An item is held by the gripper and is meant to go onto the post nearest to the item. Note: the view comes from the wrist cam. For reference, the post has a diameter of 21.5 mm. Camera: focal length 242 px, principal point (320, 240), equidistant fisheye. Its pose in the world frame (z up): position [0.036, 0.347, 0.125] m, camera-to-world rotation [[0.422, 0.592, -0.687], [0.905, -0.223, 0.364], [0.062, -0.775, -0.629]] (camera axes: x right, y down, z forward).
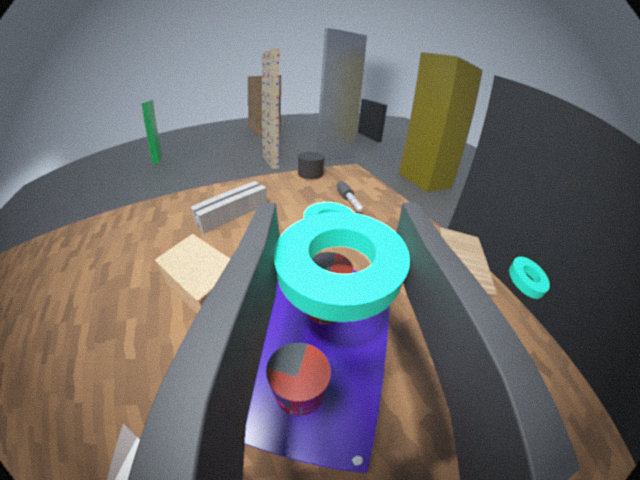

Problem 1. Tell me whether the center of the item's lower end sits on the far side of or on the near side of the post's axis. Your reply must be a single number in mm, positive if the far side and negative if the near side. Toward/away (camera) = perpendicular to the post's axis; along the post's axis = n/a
-15.2
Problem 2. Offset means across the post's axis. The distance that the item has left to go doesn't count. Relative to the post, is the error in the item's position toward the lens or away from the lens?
Toward the lens
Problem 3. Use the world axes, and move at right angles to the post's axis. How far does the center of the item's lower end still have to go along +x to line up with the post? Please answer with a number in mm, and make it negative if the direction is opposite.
-15.0
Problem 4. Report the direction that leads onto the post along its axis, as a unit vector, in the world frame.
[0.00, 0.00, -1.00]
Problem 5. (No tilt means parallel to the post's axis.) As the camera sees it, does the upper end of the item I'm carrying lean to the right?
No
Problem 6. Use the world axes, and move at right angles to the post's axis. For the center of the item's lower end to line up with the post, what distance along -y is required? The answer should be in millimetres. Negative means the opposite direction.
-5.0
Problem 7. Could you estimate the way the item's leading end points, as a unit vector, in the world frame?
[0.03, 0.06, -1.00]
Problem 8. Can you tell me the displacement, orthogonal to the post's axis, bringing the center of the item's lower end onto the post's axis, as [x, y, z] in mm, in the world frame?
[-15.0, 5.0, 0.0]
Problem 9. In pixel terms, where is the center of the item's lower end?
(340, 267)
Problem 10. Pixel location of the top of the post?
(330, 267)
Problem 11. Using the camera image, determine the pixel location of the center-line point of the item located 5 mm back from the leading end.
(341, 257)
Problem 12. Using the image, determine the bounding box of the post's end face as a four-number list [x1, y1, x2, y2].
[307, 251, 353, 285]
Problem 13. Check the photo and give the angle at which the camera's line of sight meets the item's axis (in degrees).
45°
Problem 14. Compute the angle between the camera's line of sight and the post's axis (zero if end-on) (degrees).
45°
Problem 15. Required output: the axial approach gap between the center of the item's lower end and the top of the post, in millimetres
15.9 mm
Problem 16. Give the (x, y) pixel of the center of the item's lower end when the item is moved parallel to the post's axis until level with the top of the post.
(336, 294)
